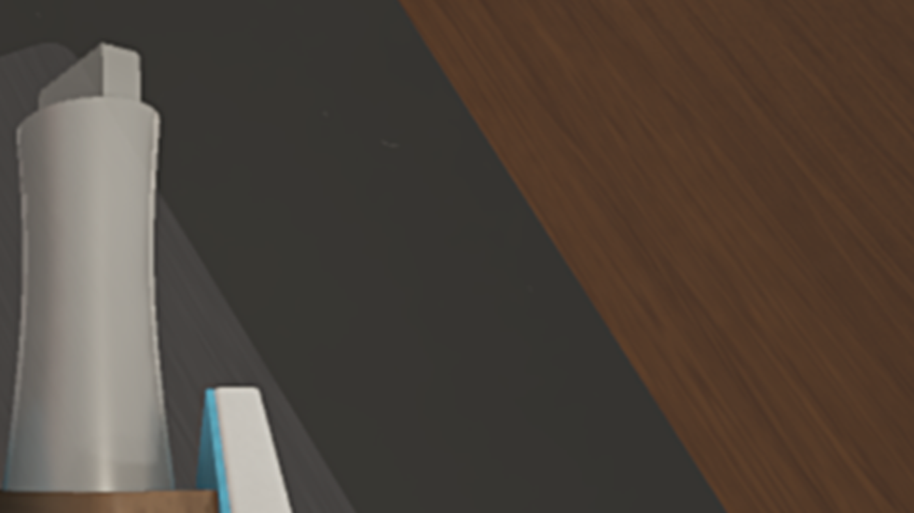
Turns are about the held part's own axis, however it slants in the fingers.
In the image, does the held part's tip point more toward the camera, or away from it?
away
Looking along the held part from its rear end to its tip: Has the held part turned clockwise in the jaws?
yes
